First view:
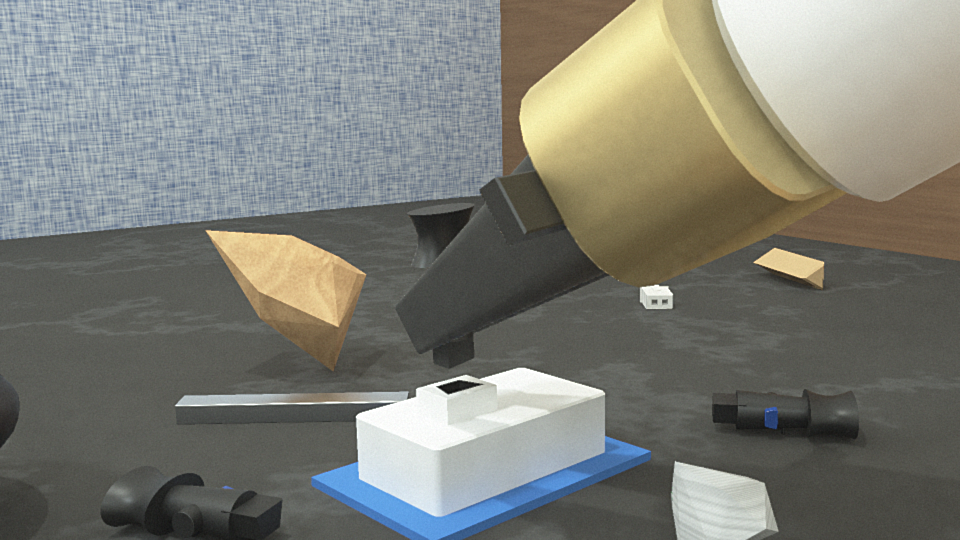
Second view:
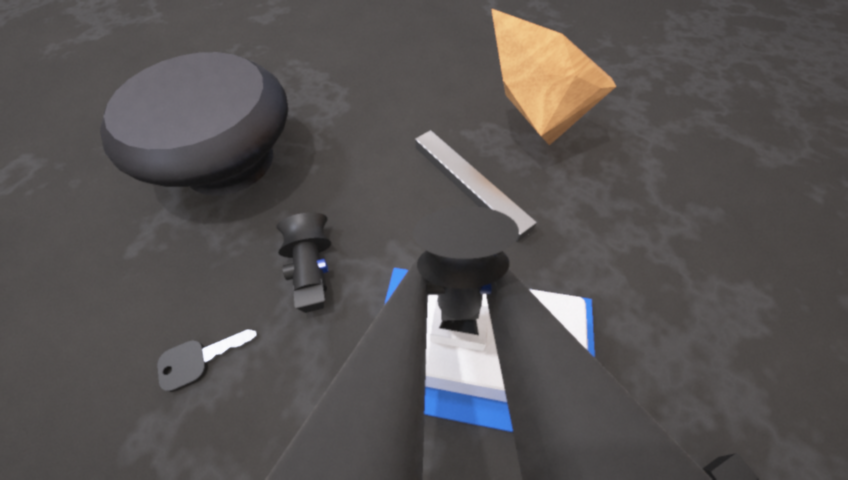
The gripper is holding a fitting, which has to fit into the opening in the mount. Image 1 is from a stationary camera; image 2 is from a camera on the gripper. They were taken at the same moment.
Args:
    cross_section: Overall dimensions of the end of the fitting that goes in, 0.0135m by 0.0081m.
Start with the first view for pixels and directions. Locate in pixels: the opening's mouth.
(456, 386)
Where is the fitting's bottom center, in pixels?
(452, 362)
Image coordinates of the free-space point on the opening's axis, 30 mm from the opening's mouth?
(454, 295)
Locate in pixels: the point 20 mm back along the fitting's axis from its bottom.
(447, 301)
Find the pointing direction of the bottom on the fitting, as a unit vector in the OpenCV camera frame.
[0.06, 0.98, 0.20]
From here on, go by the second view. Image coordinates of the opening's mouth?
(460, 319)
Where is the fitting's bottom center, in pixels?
(458, 309)
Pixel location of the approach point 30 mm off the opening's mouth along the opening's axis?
(466, 286)
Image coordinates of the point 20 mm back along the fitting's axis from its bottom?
(461, 284)
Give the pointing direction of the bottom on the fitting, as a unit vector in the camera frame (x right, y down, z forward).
[0.04, 0.56, 0.83]
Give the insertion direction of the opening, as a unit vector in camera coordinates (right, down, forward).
[0.01, 0.53, 0.85]
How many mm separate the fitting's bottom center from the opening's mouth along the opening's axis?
8 mm
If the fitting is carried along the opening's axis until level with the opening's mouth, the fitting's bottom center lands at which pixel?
(457, 317)
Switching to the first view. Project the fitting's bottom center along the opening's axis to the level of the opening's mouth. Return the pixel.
(452, 386)
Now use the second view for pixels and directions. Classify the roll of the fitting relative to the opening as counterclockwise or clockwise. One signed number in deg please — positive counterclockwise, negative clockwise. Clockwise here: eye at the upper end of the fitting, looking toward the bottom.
+12
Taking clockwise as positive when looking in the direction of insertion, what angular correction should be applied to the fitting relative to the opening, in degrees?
12°
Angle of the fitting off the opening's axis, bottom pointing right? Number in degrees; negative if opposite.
+2
